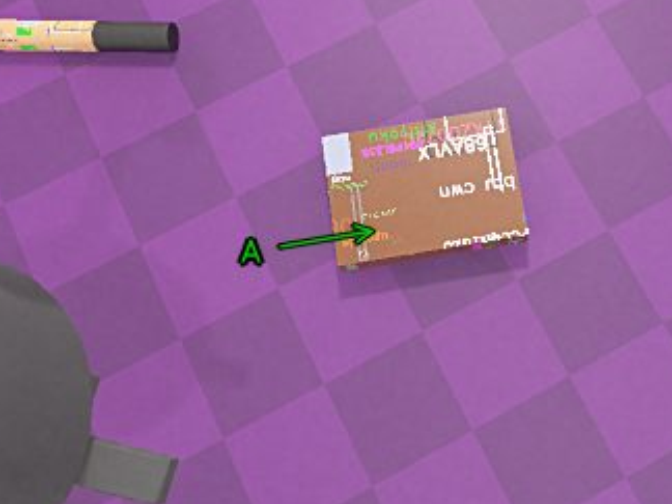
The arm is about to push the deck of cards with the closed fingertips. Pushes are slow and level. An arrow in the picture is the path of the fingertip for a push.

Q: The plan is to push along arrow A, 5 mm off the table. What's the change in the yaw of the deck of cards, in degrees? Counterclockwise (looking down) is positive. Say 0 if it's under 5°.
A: 8
